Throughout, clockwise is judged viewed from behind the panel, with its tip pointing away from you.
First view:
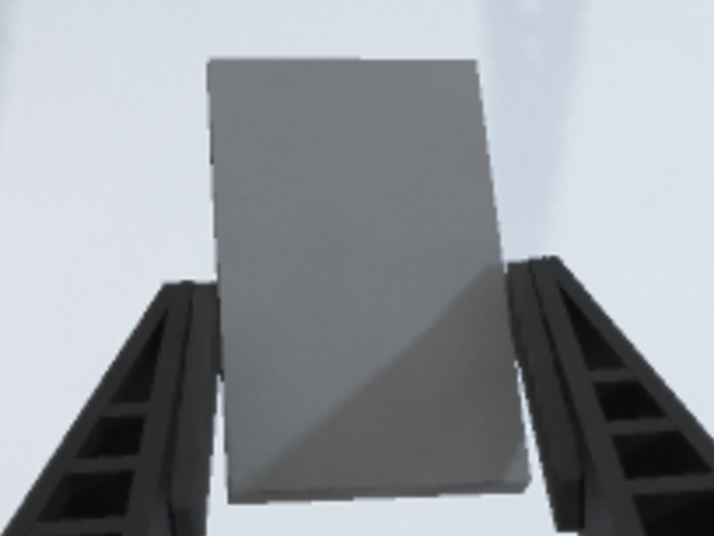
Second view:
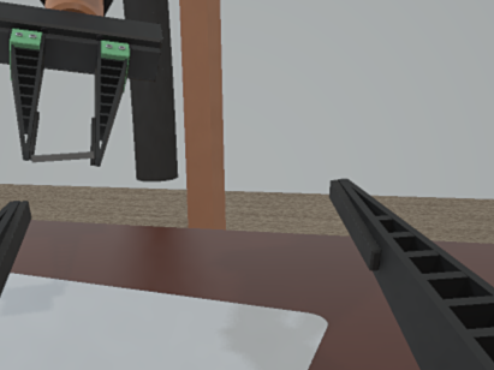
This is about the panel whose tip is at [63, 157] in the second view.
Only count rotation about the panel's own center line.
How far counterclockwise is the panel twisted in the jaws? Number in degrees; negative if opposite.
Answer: -8.9
